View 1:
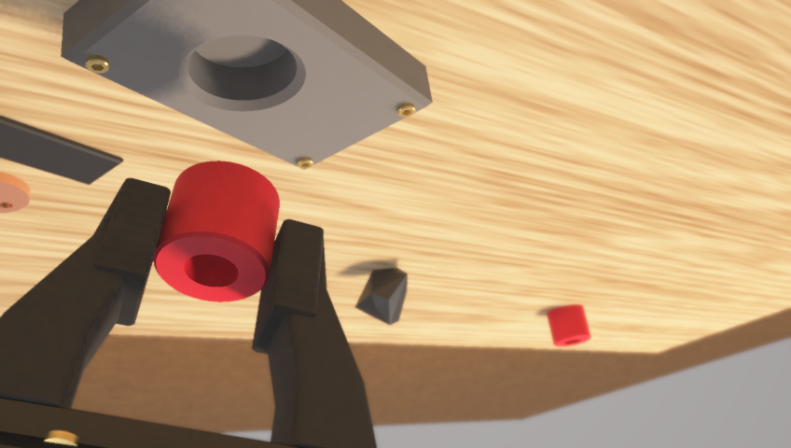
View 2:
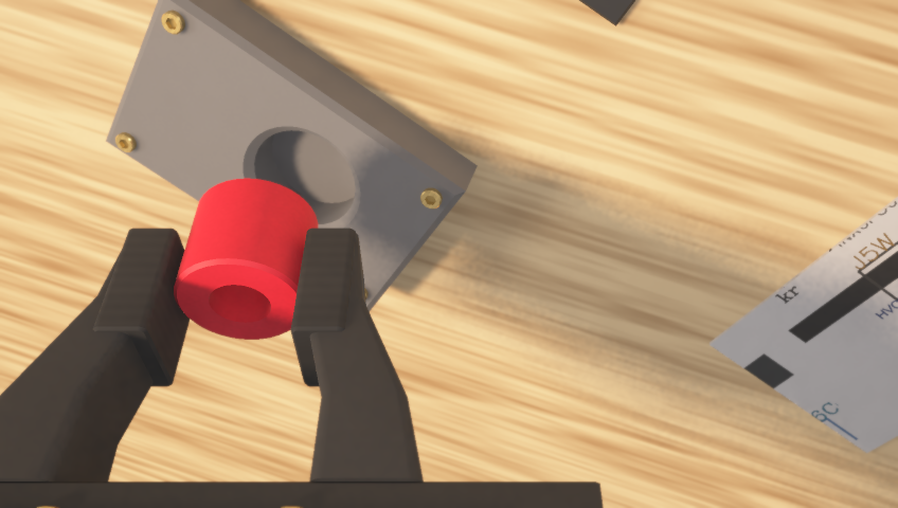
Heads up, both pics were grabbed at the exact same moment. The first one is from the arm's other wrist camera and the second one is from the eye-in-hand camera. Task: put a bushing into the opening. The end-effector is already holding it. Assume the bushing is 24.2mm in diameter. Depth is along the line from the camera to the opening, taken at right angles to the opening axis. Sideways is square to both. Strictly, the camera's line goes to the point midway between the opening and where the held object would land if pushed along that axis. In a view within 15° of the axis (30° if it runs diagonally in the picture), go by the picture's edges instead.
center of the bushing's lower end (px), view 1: (227, 198)
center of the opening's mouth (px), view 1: (243, 76)
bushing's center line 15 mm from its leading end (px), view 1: (216, 248)
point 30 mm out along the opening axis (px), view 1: (250, 186)
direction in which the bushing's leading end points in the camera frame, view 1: [0.00, -0.75, 0.66]
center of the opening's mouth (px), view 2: (301, 183)
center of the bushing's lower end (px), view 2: (258, 222)
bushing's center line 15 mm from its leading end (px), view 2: (245, 278)
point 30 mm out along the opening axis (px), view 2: (245, 254)
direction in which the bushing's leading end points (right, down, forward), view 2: [0.00, -0.75, 0.66]
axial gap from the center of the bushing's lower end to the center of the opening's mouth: 29.2 mm
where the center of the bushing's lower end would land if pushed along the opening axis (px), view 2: (312, 155)
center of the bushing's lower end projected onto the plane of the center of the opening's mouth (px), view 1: (222, 94)

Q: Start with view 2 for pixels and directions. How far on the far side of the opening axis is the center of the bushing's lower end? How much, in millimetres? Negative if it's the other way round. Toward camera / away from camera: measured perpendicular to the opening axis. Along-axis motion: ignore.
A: -8.7

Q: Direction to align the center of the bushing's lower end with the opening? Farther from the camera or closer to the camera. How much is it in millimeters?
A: 8.7 mm farther

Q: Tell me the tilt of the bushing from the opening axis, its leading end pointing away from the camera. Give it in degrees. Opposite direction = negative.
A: -2

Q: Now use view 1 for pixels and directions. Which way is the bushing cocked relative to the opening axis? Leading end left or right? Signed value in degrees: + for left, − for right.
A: -11
